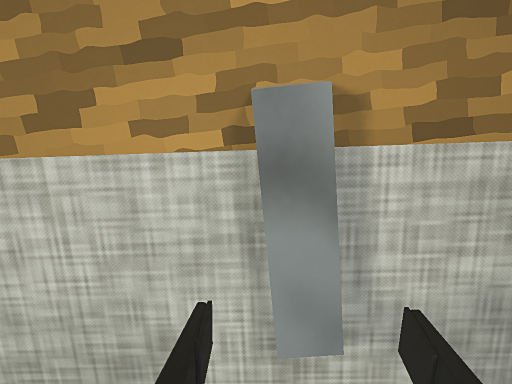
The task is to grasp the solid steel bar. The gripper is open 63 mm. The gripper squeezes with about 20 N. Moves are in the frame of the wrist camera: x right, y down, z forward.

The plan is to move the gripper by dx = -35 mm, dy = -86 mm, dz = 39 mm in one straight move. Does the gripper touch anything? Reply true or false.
true

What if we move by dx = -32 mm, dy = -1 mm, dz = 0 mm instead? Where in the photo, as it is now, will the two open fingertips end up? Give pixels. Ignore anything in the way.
(118, 319) and (305, 326)

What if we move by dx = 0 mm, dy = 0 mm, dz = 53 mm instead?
(224, 285) and (359, 289)

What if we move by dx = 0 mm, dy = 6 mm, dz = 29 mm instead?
(220, 313) and (374, 318)

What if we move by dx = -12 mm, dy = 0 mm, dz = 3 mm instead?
(178, 319) and (361, 325)

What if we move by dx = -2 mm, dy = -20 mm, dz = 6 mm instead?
(207, 261) and (386, 267)

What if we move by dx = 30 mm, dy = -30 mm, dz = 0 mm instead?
(300, 232) and (489, 237)
